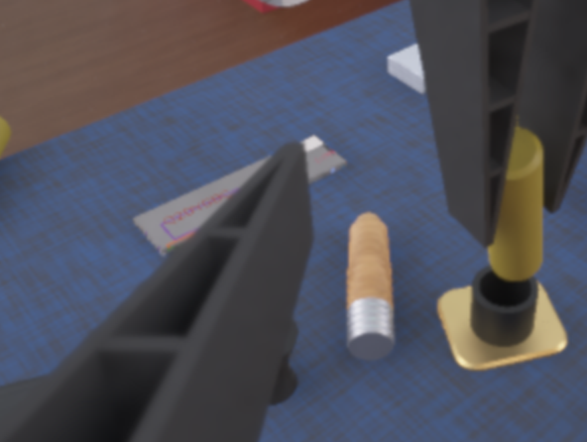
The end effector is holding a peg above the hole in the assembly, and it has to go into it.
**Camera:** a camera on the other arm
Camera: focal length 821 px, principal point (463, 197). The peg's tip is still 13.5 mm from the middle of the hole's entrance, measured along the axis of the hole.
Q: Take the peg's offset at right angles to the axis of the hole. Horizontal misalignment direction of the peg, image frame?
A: right
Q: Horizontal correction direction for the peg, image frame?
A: left
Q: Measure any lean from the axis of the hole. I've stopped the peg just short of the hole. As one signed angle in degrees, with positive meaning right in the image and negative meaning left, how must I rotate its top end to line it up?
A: 5°
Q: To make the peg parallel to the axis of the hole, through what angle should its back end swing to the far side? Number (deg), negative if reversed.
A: +18
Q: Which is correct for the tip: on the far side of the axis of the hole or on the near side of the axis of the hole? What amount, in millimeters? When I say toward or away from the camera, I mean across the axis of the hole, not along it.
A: Near side, 1.0 mm
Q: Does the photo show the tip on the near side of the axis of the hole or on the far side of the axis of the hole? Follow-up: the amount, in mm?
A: Near side, 1.0 mm
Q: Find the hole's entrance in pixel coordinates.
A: (505, 287)
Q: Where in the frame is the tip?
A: (516, 259)
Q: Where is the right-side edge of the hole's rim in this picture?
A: (531, 290)
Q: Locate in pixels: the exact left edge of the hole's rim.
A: (478, 284)
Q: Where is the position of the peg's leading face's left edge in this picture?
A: (494, 257)
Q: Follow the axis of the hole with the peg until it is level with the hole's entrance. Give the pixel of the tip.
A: (512, 290)
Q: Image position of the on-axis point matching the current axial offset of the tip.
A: (508, 255)
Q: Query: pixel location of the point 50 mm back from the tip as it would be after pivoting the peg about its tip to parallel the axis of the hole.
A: (531, 120)
